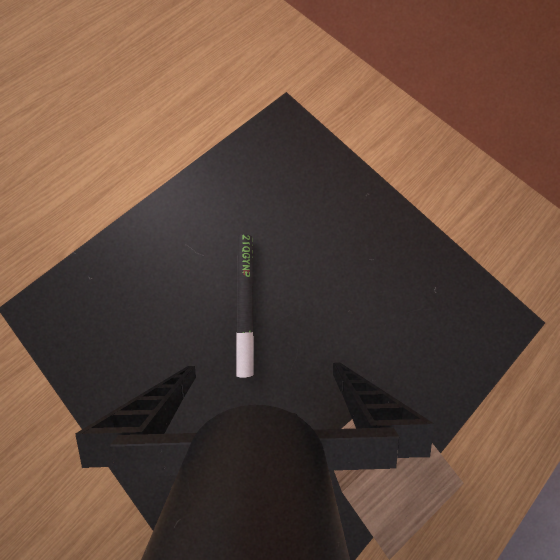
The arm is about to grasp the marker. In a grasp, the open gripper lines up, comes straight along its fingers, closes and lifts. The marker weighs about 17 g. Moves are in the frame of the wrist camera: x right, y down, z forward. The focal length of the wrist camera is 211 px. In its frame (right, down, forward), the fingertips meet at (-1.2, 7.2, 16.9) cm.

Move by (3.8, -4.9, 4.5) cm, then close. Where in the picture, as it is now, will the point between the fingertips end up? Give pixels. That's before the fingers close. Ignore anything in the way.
(305, 302)

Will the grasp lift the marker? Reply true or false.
false

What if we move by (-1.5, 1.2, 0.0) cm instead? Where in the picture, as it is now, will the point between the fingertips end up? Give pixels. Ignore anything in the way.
(246, 384)

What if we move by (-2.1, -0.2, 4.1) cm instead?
(246, 350)

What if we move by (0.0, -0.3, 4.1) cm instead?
(267, 349)
